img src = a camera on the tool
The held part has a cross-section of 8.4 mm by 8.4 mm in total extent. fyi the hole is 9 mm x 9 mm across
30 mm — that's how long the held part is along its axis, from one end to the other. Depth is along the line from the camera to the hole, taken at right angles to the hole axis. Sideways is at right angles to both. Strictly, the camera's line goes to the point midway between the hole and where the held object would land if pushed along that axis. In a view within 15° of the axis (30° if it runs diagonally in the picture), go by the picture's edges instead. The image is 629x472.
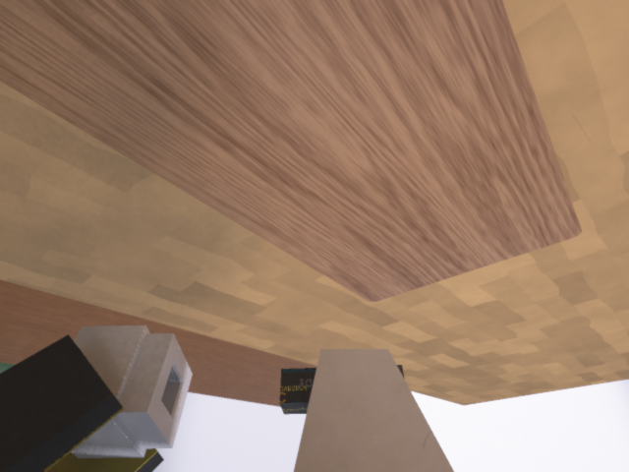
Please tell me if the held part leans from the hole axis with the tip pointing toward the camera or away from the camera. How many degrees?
Away, 2°
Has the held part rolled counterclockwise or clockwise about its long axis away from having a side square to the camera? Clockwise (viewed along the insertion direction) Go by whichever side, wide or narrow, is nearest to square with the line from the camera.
Clockwise
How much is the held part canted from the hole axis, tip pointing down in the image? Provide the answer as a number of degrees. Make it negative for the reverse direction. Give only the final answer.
1
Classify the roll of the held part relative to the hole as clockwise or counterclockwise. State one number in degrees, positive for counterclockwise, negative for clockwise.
7
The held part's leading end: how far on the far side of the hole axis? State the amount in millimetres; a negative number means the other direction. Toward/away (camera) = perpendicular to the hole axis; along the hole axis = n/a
1.3
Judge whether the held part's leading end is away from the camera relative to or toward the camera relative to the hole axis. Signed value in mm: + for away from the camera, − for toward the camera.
1.3
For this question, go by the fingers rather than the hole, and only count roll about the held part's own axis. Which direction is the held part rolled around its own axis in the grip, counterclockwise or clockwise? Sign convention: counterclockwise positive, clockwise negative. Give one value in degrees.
12
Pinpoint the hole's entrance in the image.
(173, 390)
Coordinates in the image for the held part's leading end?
(282, 391)
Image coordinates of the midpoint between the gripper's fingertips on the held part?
(352, 372)
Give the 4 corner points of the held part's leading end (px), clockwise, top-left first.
(281, 368), (285, 381), (283, 414), (279, 403)
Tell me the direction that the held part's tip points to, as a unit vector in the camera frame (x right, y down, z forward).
[-1.00, 0.05, 0.04]
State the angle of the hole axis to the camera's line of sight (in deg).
69°
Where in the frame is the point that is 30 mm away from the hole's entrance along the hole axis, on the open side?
(291, 388)
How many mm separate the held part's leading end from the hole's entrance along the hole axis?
27.7 mm
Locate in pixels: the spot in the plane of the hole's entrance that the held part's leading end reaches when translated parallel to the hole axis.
(174, 393)
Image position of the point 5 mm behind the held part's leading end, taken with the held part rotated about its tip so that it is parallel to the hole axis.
(302, 391)
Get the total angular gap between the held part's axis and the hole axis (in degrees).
2°
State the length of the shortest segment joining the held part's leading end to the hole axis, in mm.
1.5 mm
